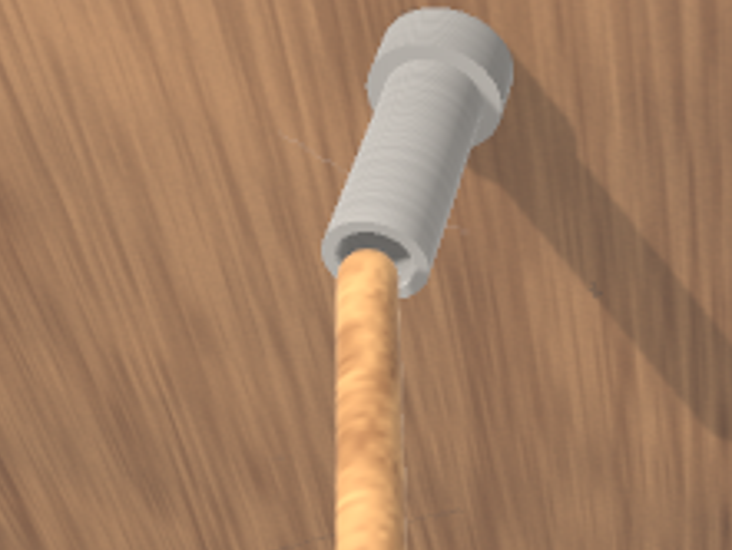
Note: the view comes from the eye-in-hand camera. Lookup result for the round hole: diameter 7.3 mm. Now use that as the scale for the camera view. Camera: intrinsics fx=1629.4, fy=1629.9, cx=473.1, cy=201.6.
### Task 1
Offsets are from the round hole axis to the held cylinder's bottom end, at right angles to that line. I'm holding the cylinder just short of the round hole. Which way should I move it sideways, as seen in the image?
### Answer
Right.
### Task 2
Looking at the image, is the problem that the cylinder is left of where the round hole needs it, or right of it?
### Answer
It's left of it.
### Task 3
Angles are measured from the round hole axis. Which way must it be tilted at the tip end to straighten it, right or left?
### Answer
right
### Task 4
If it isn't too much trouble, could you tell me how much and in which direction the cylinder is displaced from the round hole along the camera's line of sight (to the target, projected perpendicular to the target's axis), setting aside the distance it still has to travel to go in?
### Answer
3 mm toward the camera
